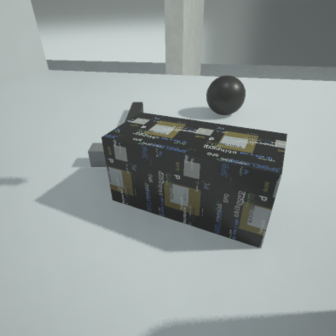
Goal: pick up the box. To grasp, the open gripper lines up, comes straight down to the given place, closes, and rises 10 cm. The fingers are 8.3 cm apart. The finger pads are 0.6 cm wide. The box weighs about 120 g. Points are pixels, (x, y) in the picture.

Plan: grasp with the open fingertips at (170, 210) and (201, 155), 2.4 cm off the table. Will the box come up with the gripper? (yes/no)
yes
